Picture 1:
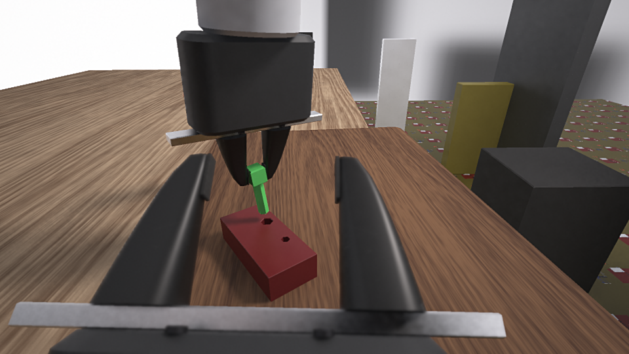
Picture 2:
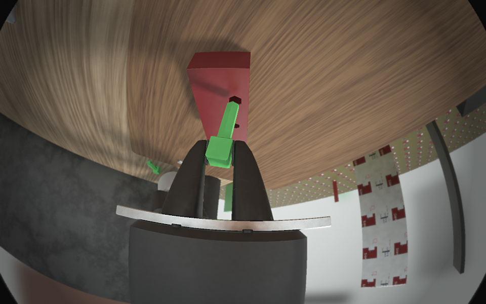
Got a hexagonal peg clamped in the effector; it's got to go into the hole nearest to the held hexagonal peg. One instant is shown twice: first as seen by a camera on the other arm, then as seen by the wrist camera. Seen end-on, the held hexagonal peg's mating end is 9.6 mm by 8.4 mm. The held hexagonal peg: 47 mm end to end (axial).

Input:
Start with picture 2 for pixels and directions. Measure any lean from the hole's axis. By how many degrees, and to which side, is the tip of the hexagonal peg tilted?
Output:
6° to the right

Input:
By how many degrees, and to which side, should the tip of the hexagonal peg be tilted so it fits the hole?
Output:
6° to the left

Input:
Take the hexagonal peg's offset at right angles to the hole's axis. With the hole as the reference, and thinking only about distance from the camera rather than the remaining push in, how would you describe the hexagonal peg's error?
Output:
Closer to the camera than the target

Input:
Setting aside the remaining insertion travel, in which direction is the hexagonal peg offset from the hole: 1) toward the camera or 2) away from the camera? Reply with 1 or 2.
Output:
1

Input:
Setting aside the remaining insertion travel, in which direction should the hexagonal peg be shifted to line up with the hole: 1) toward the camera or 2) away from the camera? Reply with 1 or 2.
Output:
2
